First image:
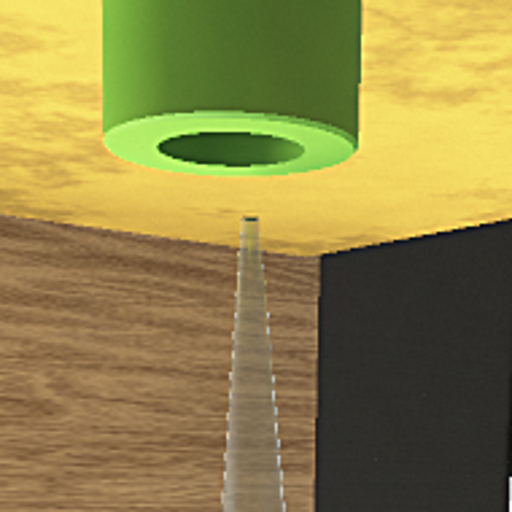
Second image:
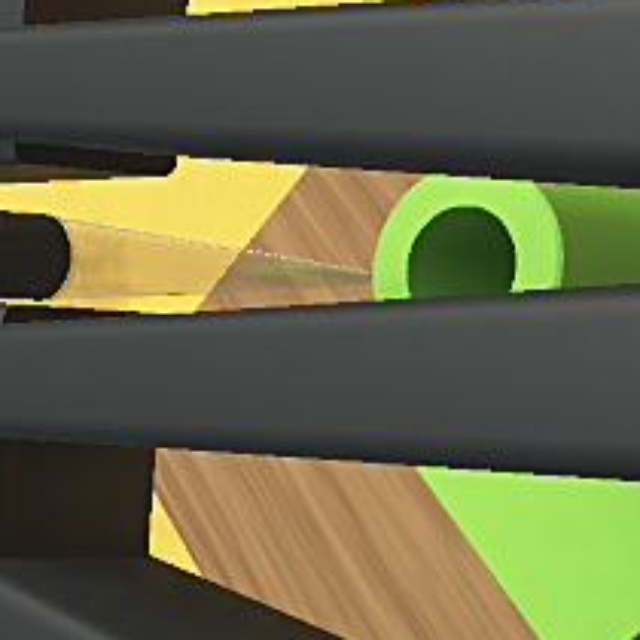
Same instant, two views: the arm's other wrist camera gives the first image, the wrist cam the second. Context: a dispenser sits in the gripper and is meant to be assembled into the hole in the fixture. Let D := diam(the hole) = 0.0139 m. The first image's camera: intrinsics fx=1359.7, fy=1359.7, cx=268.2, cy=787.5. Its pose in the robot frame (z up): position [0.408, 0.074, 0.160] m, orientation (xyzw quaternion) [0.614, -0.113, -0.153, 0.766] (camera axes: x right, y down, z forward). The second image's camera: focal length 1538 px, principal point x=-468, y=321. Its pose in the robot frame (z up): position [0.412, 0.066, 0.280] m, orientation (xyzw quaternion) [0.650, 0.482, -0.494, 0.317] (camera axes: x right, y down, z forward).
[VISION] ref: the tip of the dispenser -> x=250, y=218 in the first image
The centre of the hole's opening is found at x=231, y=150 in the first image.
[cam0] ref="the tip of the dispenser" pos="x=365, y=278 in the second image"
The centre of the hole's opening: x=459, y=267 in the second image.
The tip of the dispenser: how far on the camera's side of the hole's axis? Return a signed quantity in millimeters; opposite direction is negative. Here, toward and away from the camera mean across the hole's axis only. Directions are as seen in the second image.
-8

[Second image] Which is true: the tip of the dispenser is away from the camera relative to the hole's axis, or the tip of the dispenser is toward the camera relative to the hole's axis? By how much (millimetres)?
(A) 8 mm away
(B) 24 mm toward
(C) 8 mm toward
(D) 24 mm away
A

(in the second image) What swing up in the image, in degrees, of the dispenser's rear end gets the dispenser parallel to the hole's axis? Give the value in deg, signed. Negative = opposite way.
1.2

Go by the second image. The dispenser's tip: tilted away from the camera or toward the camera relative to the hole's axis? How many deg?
1.7 degrees away

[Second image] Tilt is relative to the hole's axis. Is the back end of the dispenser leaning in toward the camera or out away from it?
toward
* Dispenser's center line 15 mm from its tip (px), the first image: x=251, y=374
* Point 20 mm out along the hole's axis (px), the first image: x=229, y=373
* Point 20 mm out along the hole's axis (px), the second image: x=317, y=253
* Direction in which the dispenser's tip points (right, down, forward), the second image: [0.94, 0.04, 0.34]
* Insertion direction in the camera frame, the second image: [0.95, 0.06, 0.31]
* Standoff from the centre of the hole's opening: 5 mm
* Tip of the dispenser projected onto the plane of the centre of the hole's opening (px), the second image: x=396, y=281
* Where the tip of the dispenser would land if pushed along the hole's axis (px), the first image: x=251, y=169

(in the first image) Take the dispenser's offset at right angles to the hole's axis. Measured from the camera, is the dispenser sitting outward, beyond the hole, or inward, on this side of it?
Outward

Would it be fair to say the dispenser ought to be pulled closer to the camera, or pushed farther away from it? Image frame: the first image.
pulled
